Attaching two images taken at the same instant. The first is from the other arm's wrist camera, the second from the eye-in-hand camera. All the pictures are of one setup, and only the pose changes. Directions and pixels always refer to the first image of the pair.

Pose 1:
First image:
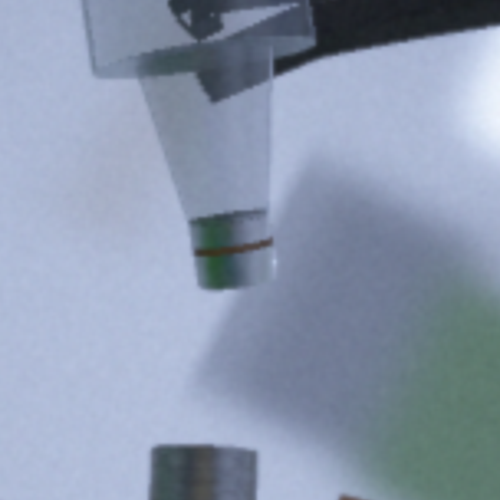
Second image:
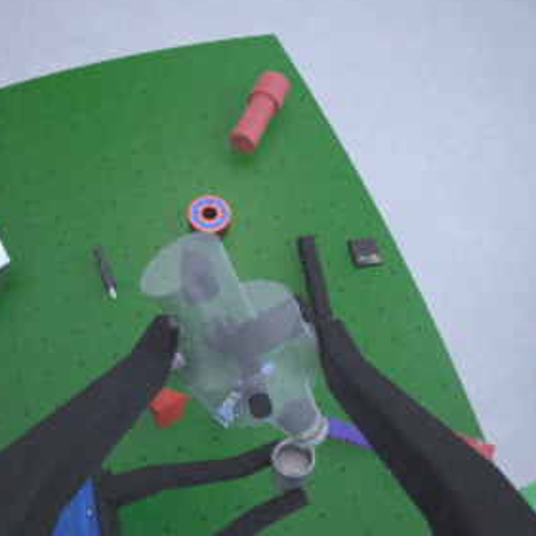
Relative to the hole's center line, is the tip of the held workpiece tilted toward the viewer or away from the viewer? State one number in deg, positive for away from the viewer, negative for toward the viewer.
+26
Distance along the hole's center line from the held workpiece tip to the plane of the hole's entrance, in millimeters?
31.6 mm

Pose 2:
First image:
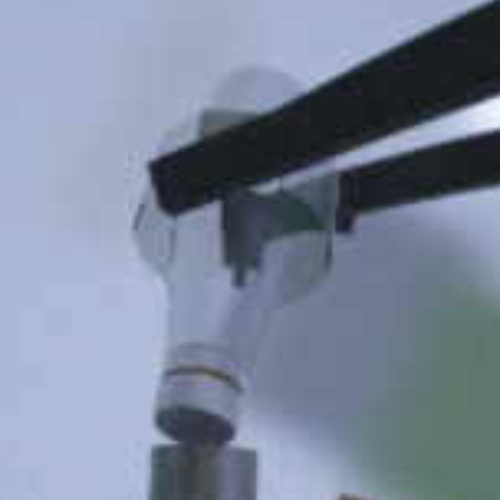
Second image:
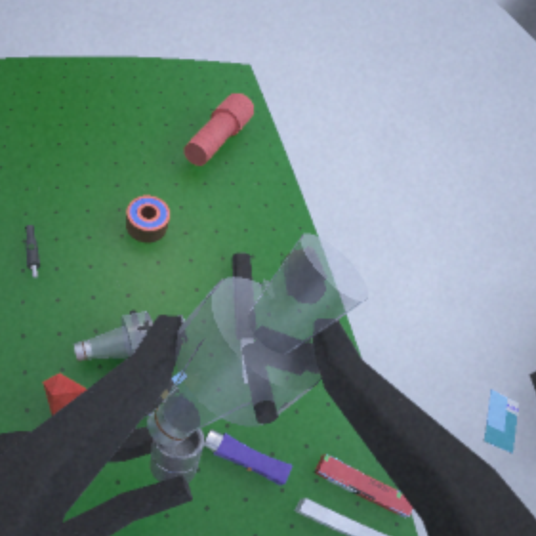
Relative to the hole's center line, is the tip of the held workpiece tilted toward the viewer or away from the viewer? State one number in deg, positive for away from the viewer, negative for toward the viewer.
-23
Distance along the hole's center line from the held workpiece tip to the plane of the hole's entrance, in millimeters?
3.0 mm

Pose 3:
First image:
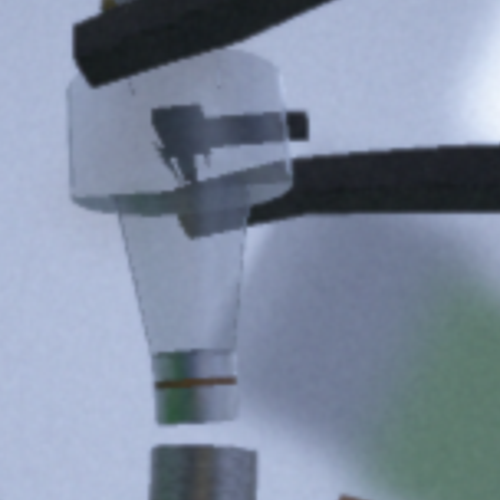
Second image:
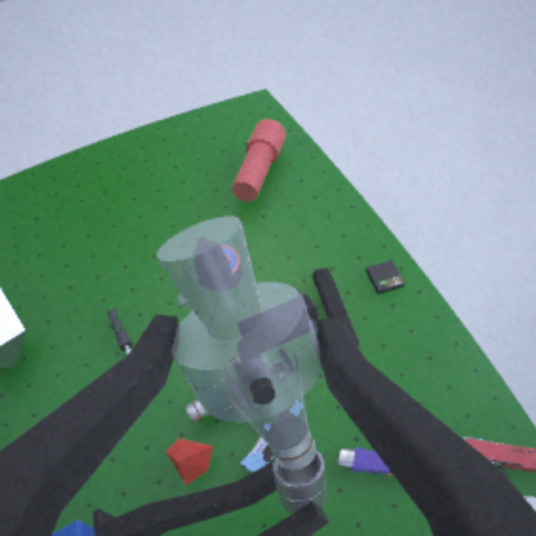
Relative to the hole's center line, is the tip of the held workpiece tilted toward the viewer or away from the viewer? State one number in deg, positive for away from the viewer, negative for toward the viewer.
+9
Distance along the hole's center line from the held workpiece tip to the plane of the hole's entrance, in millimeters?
4.8 mm
